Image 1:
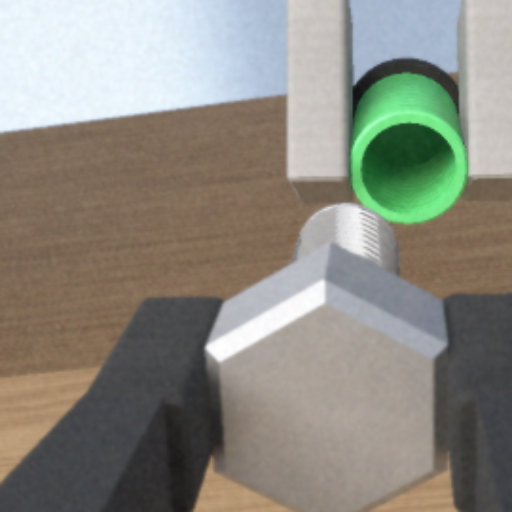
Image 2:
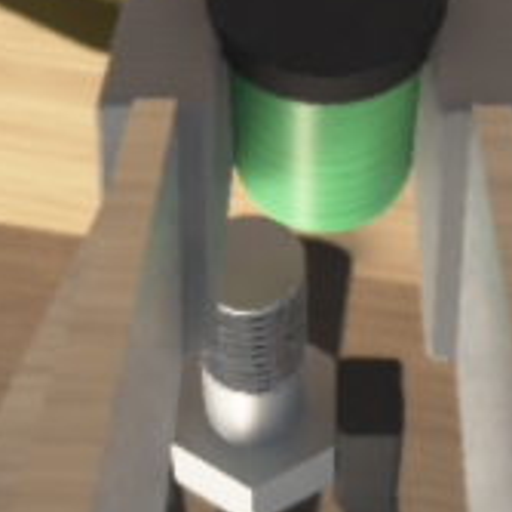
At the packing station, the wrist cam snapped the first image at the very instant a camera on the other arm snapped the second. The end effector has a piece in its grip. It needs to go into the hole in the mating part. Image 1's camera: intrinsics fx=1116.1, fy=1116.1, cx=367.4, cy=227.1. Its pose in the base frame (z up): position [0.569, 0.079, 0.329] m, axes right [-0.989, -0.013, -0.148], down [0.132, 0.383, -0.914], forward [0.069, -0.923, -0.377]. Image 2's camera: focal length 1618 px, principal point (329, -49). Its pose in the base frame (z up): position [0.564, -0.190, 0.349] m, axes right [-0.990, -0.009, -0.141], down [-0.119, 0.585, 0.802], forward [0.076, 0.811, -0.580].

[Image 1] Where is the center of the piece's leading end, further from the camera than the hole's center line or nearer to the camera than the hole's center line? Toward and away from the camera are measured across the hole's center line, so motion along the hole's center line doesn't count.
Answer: further

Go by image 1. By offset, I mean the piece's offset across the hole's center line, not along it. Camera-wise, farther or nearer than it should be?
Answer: Farther

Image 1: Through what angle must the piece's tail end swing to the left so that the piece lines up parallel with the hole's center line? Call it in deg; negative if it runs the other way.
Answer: 0

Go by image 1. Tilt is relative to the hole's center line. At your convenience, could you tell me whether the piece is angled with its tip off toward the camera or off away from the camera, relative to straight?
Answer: Away

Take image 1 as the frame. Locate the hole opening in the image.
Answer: (408, 169)

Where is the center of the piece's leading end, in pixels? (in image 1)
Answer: (347, 251)

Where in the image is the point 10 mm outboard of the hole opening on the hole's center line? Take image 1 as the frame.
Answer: (410, 193)

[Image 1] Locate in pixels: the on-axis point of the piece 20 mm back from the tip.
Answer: (339, 314)

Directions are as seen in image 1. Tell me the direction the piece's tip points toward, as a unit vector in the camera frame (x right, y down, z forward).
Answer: [0.02, -0.29, 0.96]

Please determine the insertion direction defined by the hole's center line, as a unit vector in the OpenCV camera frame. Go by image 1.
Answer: [0.02, -0.35, 0.94]

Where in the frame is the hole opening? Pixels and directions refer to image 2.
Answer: (323, 153)

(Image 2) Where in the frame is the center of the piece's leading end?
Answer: (249, 260)

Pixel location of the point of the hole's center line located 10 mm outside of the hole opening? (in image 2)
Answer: (322, 208)

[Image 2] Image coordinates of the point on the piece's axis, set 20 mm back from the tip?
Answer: (253, 355)

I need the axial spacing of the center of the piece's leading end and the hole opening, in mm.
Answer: 24.5 mm

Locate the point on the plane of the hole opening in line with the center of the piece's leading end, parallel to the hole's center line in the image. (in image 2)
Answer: (241, 133)

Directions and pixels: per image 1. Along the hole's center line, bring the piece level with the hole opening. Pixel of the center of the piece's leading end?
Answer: (353, 183)

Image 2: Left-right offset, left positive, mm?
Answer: 7.3 mm
